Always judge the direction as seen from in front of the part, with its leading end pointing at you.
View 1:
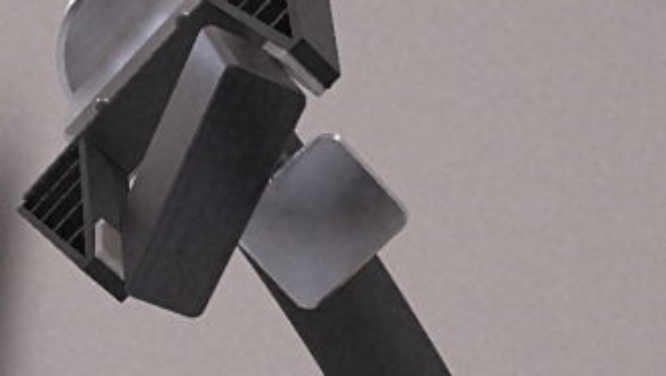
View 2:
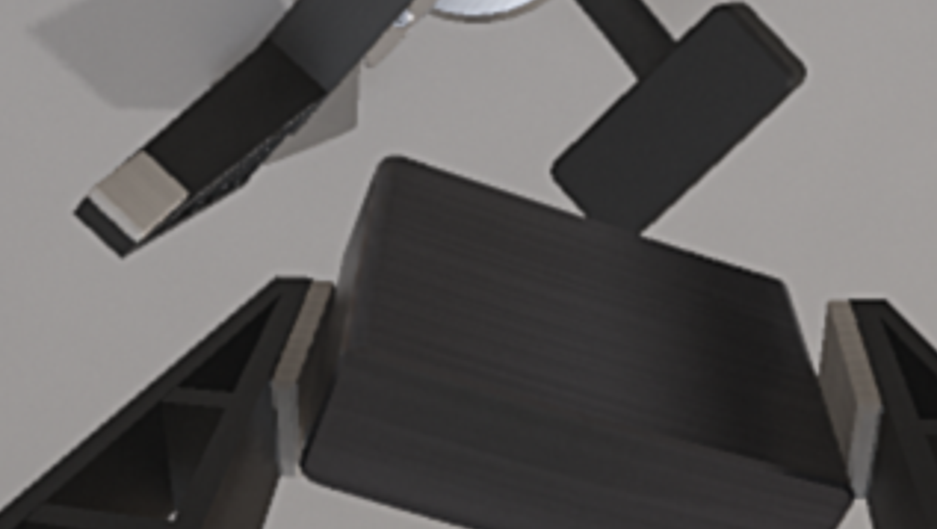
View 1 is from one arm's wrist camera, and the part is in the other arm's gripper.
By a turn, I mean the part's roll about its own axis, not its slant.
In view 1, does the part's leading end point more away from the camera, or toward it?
Toward

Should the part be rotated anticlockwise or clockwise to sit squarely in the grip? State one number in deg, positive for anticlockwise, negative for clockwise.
-20
